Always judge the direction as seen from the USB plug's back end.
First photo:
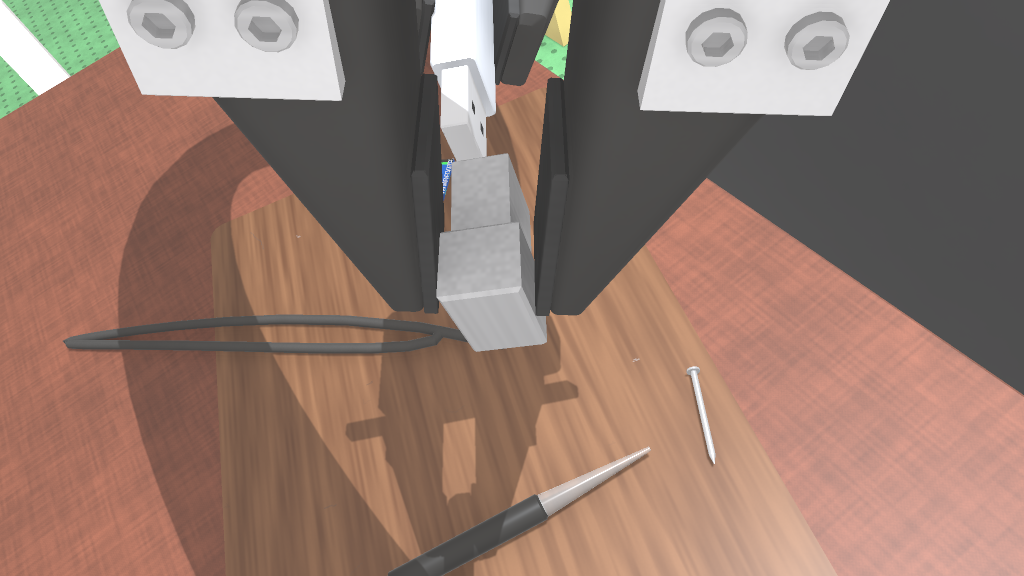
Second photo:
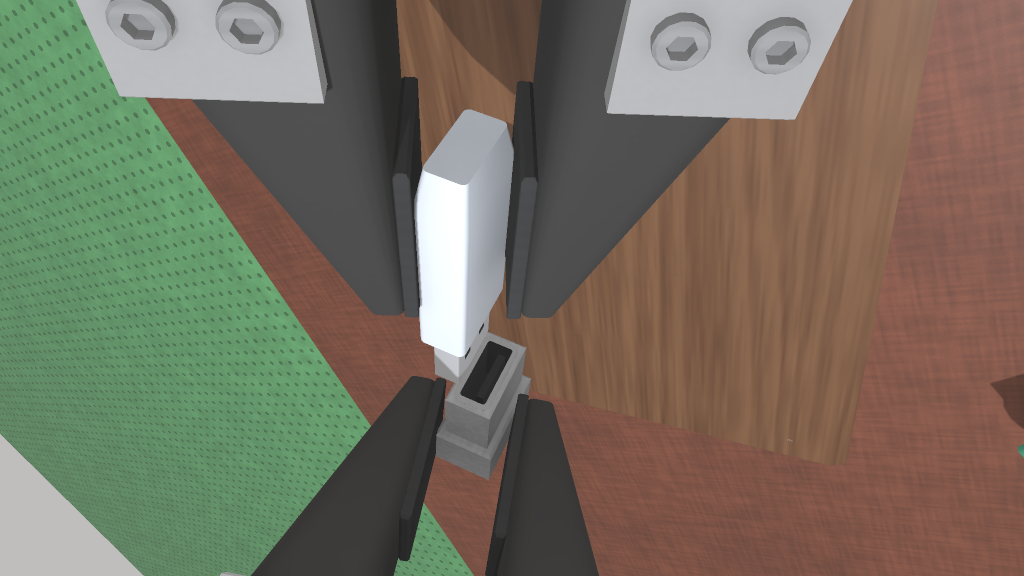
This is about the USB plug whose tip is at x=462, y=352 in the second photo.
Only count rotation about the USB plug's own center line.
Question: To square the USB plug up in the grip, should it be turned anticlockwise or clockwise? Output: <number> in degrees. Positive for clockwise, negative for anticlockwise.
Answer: -25

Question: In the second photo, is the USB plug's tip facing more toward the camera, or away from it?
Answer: Away

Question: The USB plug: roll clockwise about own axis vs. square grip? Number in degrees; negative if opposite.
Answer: +25
